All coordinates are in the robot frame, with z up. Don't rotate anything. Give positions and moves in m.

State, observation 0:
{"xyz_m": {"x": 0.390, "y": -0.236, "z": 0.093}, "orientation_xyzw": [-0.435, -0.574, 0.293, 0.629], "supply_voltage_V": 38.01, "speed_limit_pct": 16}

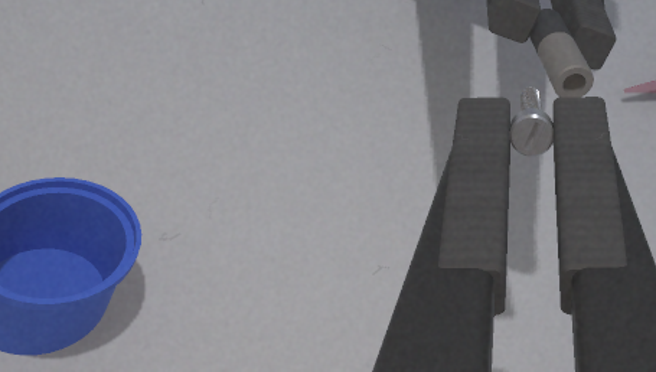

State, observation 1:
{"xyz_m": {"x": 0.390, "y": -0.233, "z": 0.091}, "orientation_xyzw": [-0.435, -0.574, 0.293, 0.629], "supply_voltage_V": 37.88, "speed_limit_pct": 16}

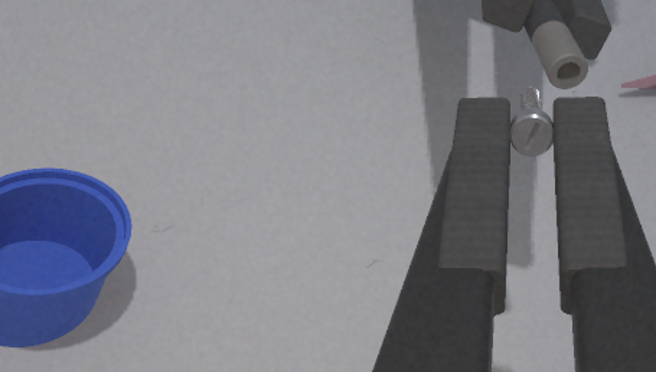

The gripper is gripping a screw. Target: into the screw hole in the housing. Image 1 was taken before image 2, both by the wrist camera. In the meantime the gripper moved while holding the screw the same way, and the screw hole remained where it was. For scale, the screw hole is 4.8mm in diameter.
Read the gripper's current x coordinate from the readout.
0.390 m
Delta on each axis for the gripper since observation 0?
{"x": 0.000, "y": 0.003, "z": -0.002}
